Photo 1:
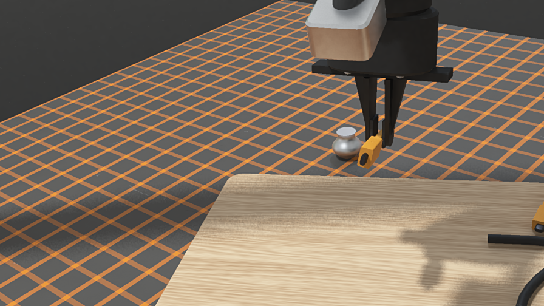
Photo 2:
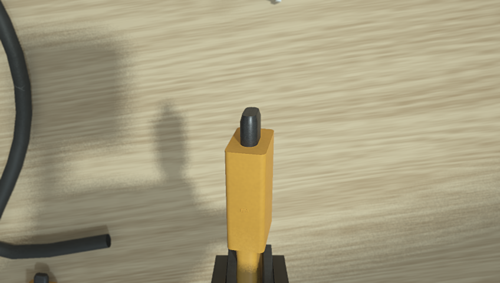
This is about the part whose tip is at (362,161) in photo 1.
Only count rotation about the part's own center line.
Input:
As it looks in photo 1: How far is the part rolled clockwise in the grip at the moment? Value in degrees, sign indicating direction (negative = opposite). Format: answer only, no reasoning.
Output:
10.8
